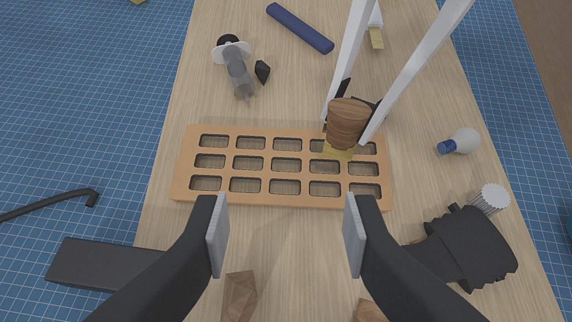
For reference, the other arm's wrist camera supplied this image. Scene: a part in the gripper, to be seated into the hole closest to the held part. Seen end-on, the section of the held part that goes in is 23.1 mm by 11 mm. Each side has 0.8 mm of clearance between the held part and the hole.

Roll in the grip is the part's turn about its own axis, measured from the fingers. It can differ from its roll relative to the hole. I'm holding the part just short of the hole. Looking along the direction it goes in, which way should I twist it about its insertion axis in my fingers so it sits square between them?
Clockwise

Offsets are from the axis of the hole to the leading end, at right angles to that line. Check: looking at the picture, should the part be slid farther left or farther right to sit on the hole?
Farther left

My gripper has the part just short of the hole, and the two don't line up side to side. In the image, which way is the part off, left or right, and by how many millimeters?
Right, 7.3 mm

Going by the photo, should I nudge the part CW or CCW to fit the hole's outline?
Nudge it 12° CCW.
